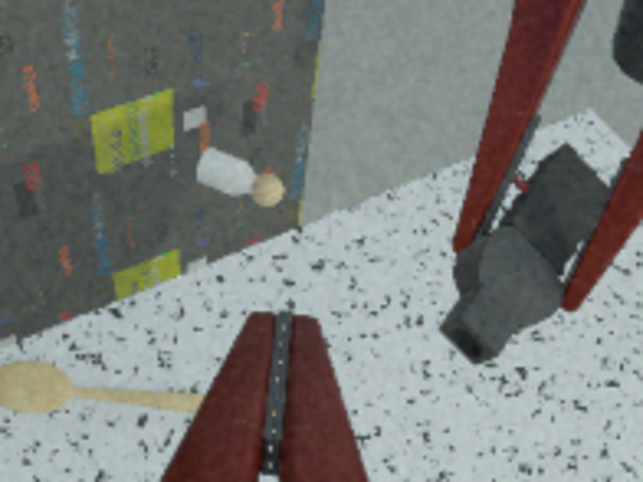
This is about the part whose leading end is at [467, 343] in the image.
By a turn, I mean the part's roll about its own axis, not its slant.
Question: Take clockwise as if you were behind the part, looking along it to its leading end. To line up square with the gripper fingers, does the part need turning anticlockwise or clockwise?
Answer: clockwise
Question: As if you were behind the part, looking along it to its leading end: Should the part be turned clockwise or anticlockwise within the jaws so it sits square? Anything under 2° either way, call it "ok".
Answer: clockwise
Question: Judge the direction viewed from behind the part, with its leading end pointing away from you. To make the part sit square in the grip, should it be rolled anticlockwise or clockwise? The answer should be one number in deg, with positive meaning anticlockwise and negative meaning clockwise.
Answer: -28
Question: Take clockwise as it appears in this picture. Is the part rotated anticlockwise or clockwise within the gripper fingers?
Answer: clockwise
